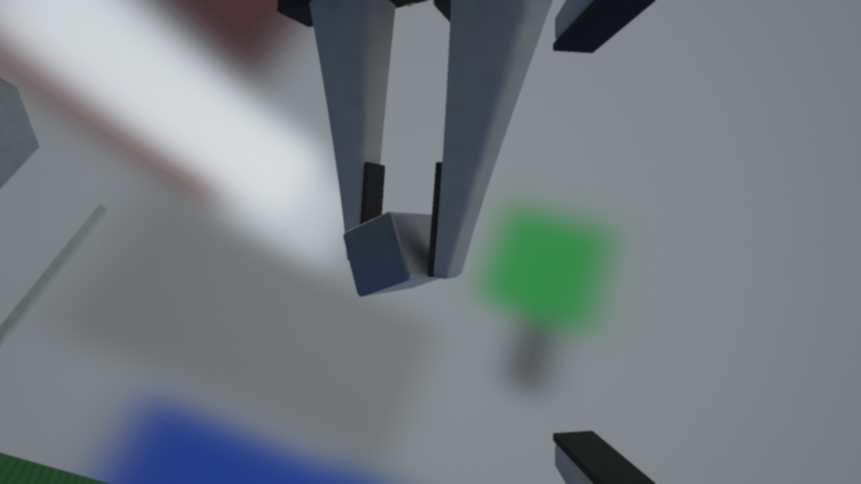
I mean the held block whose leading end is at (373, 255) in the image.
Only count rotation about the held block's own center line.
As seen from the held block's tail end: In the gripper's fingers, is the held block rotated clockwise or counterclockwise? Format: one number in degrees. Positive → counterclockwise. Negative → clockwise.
-23.9

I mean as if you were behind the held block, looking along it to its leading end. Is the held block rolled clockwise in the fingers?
yes
